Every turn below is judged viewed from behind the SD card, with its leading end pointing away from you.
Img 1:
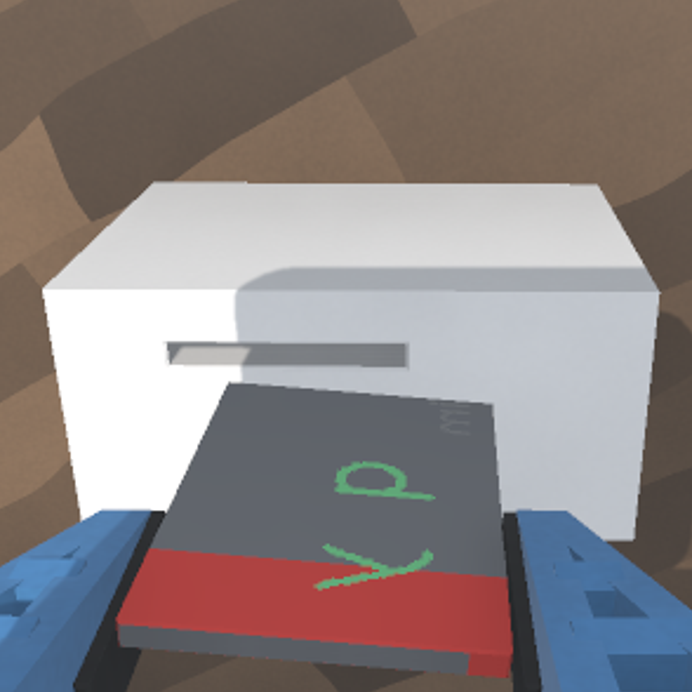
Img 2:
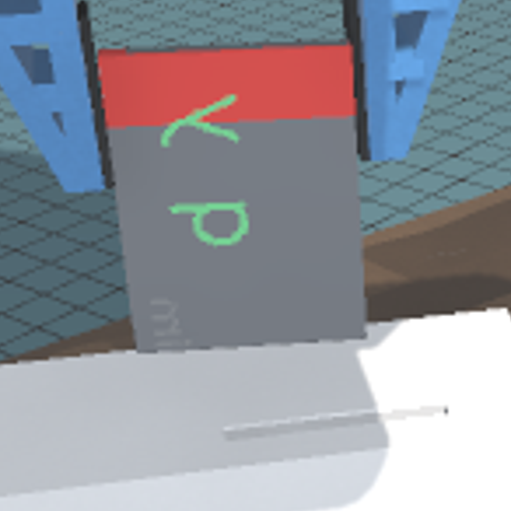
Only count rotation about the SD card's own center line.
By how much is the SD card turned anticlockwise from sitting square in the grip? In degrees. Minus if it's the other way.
-4.5
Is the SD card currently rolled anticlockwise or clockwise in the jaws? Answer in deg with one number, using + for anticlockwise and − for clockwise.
-4.5
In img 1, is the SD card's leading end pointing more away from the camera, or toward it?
Away
